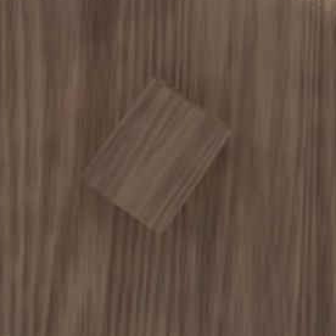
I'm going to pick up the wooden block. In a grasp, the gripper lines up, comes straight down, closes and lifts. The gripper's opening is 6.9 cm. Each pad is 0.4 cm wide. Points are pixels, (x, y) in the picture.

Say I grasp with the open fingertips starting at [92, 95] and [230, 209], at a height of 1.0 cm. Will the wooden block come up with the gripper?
Yes.
